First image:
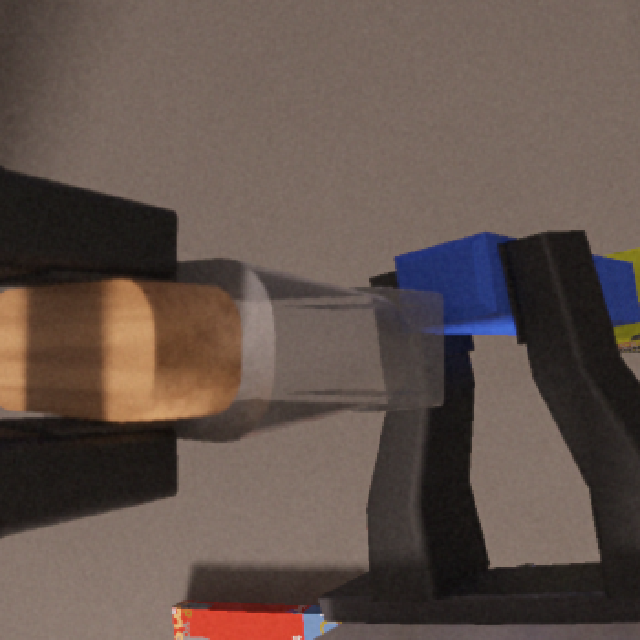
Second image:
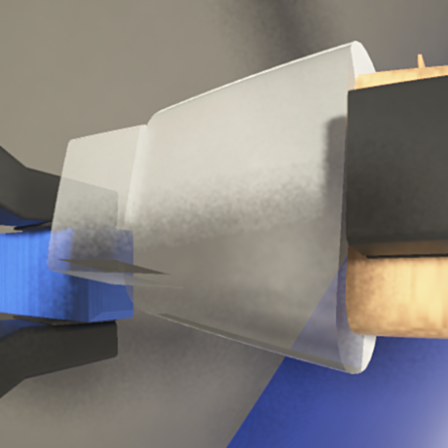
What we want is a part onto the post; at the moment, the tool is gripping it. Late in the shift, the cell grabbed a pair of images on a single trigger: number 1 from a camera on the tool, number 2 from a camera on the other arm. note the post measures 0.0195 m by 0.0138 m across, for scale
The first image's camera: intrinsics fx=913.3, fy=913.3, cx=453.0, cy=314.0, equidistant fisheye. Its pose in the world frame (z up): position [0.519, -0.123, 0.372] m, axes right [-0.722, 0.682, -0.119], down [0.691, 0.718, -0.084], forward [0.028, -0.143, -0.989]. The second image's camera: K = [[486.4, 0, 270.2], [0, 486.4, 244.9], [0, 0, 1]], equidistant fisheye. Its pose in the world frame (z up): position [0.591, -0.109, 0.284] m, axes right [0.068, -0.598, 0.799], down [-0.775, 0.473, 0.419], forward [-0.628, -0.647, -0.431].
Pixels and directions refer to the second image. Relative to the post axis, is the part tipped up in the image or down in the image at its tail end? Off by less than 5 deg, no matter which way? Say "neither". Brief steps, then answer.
Leading end at (91,214)
50 mm back along its center line: (343,201)
If it were straight, that would be at (344,192)
The difference has a component of 9.1 px down in the image
At about 7.0 px/mm, that's 9.1 / 7.0 = 1.3 mm
Its tail end leans asin(1.3 / 50) = 1° that way, so its leading end points up in the image
Answer: neither
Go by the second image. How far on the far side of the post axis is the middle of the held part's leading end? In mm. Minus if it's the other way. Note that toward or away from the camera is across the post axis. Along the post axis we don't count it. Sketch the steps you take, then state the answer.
The second image: leading end at (91,214), post at (118,274)
The first image: leading end at (384,349), post at (436,282)
Let g be the gap along the axis, d the offset away from the second image's camera, and s the offset downward in the second image
s ≈ -12.3 mm
In the second image it looks -5.3 mm out along the axis: 0.73 g + 0.68 d + 0.06 s = -5.3
In the first image it looks 12.6 mm across the axis (down is positive): -0.93 d - 0.36 s = 12.6
Solving: g = 1.9 mm, d = -8.8 mm
Answer: -8.8
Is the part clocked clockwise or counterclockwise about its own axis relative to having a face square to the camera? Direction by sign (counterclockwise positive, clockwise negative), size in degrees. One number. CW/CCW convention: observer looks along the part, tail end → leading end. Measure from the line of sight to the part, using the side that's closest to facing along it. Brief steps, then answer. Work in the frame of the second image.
Across its leading end, its midline runs from (82,277) to (102,154)
Square to the camera, that would run from (96,277) to (89,151)
So it's rolled about 17° clockwise
Answer: -17
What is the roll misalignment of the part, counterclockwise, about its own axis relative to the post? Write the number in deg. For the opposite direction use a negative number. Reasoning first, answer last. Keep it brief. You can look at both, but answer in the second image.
Across its leading end, its midline runs from (82,277) to (102,154)
Matched to the post, that would run from (89,278) to (96,152)
So it's rolled about 9° clockwise
Answer: -9
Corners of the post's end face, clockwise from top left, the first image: (397,264), (470,244), (479,302), (404,318)
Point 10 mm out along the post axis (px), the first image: (401,278)
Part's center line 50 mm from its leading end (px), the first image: (163,350)
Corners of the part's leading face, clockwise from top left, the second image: (68,137), (133,169), (116,284), (44,269)
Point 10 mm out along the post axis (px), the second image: (154,274)
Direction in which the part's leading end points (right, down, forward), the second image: [-0.90, 0.00, 0.44]
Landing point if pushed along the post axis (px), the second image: (85,215)
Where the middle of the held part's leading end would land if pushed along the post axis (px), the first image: (391,349)
